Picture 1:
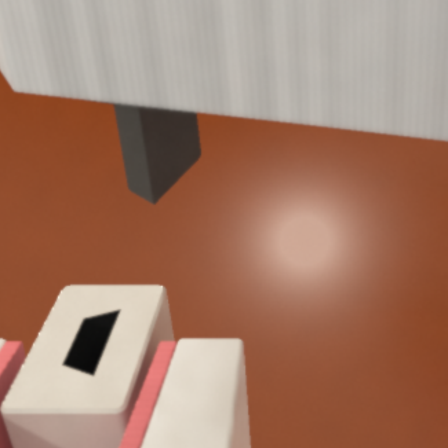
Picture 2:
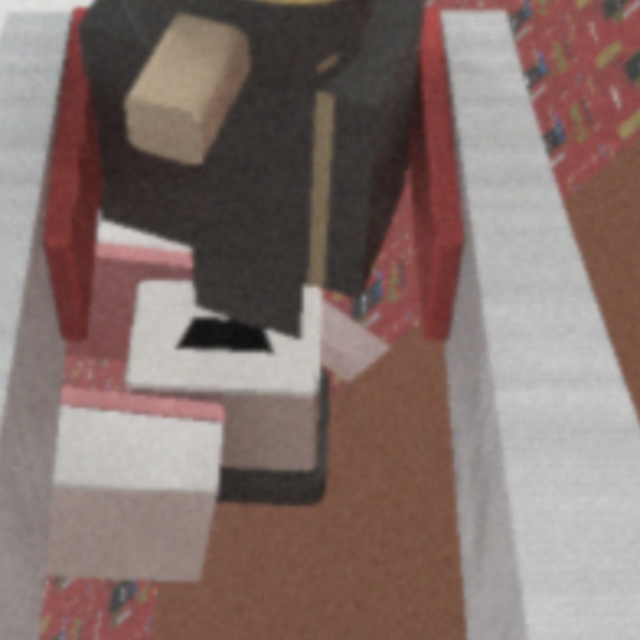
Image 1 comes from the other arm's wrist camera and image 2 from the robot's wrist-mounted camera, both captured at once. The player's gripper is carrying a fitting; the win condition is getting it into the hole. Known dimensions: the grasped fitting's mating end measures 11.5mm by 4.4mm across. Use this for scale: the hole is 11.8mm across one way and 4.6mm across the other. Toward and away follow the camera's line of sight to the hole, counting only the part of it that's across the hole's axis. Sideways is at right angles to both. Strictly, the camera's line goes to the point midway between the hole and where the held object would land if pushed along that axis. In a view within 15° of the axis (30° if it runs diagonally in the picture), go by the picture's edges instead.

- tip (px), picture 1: (163, 177)
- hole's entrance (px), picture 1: (90, 340)
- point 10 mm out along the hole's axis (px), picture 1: (76, 282)
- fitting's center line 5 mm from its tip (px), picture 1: (157, 141)
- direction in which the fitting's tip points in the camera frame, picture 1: [0.00, 0.89, 0.46]
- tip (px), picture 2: (255, 307)
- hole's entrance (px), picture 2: (226, 334)
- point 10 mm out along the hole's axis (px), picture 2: (223, 285)
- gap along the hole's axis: 22.7 mm
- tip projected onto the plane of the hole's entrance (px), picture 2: (257, 422)
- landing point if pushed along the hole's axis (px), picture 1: (183, 316)

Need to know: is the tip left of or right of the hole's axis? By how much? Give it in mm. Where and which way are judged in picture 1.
right, 12.1 mm

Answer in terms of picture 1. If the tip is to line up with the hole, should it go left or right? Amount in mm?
left, 12.1 mm

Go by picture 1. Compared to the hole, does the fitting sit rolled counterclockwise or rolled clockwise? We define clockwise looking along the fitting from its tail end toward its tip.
clockwise

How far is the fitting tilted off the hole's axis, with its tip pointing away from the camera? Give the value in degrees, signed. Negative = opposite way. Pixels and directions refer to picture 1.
0

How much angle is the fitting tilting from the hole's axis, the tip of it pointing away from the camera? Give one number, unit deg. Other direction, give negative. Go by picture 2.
0
